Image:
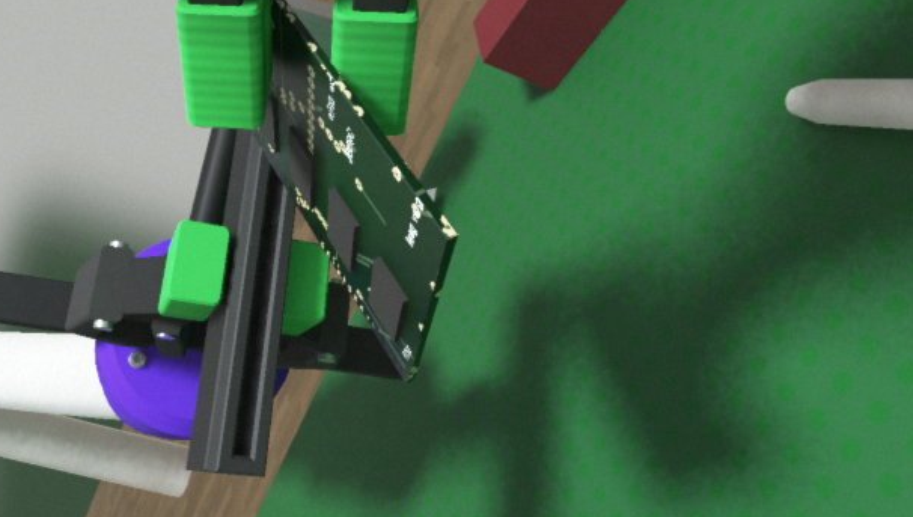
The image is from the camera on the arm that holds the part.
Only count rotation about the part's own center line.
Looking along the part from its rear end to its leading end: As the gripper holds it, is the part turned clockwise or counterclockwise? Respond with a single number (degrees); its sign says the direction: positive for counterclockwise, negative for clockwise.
31.1
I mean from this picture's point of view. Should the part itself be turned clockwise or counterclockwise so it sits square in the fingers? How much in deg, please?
clockwise, 31.1 degrees
